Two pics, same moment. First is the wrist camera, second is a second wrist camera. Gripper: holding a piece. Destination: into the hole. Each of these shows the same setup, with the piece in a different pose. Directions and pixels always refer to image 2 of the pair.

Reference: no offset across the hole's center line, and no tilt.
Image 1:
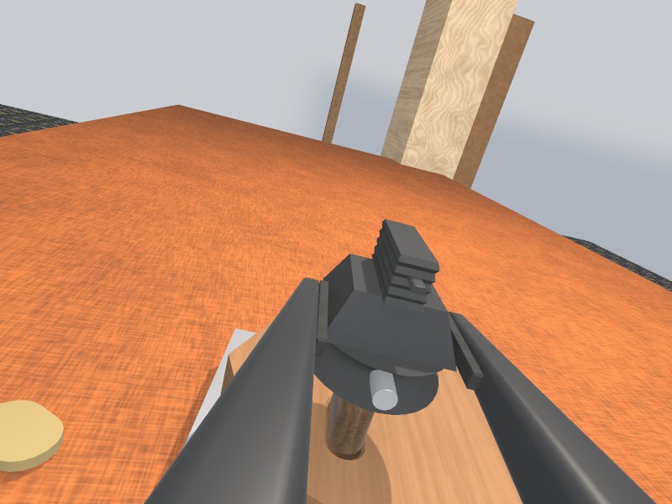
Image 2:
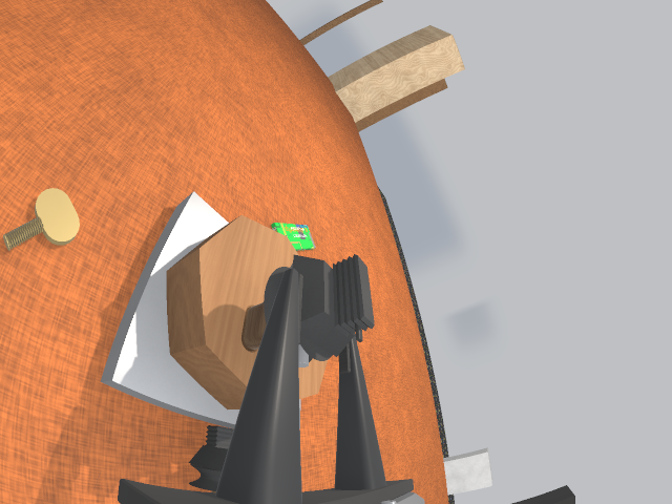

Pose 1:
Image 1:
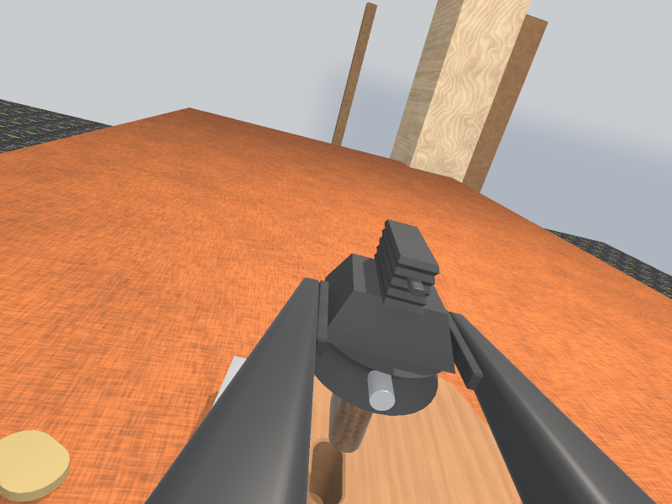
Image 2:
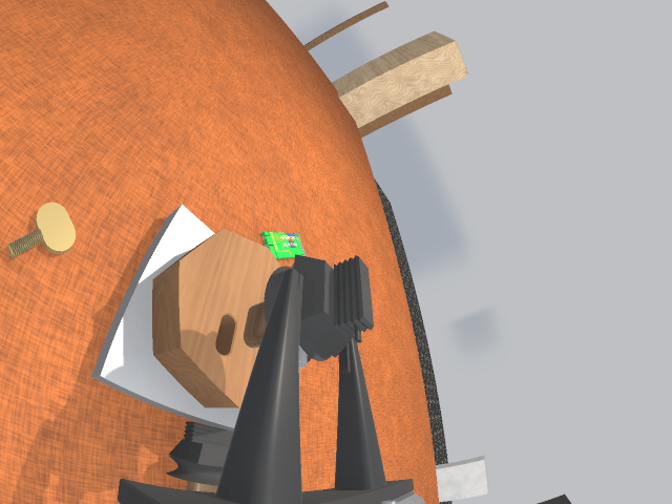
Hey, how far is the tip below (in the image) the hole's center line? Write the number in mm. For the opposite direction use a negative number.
0.0
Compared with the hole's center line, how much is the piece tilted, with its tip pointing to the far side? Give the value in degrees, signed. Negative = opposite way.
0
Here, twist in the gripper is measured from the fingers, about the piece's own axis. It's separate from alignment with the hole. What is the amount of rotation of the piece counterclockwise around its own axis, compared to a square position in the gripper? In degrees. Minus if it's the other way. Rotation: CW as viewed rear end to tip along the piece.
-1
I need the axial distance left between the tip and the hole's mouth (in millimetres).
19.4 mm

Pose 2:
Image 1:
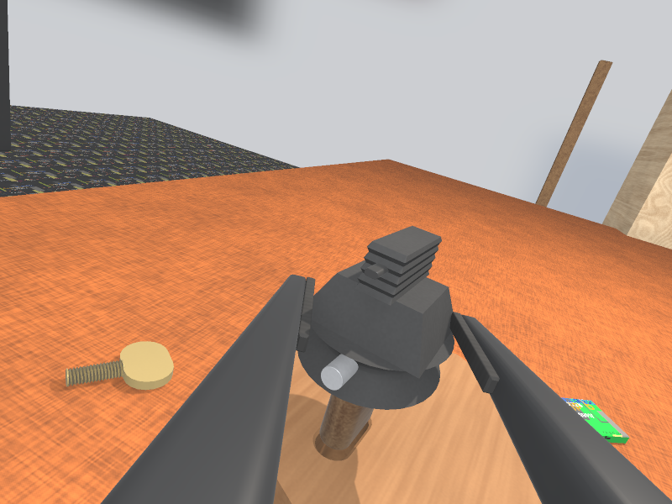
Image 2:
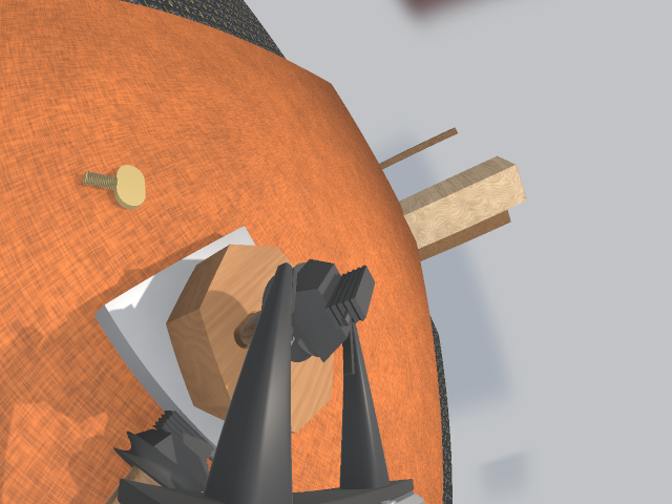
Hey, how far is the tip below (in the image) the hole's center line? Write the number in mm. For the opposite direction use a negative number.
0.1
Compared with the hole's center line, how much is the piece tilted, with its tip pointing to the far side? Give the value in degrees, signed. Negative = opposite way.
0
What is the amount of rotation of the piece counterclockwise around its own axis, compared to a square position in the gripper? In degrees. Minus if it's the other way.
-30
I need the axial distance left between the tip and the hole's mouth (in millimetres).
2.4 mm
